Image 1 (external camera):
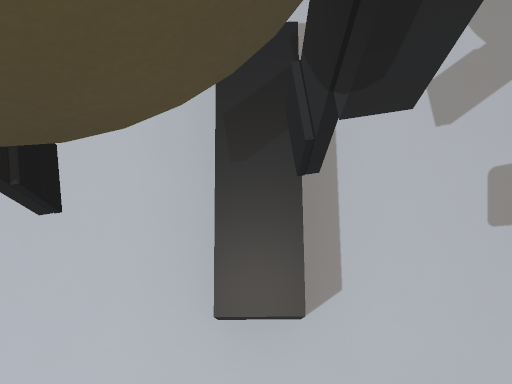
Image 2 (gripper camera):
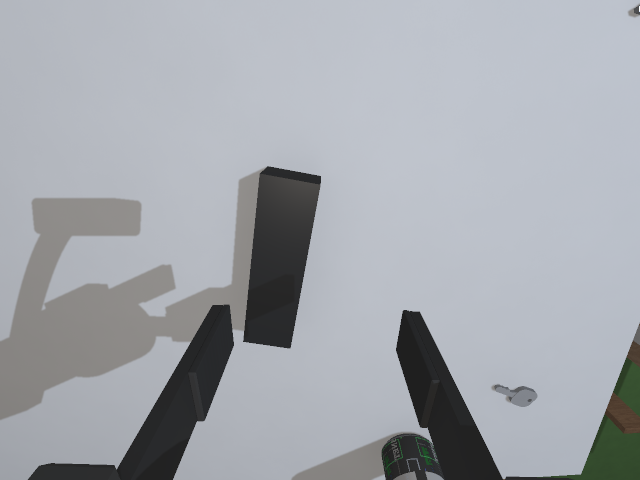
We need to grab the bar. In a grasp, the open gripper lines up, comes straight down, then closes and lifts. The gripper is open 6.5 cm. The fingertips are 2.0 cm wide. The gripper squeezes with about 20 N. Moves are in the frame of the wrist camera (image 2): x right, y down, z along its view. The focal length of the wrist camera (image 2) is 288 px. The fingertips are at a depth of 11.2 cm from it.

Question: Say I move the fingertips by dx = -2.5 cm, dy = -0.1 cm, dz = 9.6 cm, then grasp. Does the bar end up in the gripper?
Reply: Yes.

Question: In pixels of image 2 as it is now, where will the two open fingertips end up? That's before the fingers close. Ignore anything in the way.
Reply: (238, 284) and (328, 286)

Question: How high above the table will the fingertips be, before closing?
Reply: 1.0 cm

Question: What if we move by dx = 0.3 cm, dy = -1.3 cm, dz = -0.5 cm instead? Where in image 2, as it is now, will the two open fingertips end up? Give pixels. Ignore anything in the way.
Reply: (235, 293) and (409, 298)

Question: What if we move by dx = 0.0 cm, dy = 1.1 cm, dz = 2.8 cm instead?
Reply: (250, 329) and (382, 333)

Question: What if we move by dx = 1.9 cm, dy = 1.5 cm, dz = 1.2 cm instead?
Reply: (283, 351) and (433, 356)

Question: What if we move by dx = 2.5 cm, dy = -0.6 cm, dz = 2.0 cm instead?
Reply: (300, 298) and (441, 302)

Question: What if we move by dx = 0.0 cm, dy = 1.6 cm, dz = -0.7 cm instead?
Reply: (226, 374) and (403, 379)

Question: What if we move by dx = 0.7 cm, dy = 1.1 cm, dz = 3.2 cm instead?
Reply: (266, 327) and (395, 331)

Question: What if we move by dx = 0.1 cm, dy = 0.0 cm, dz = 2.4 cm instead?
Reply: (250, 309) and (387, 314)

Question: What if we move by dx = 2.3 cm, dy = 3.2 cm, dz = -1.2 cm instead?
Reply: (288, 427) and (474, 432)
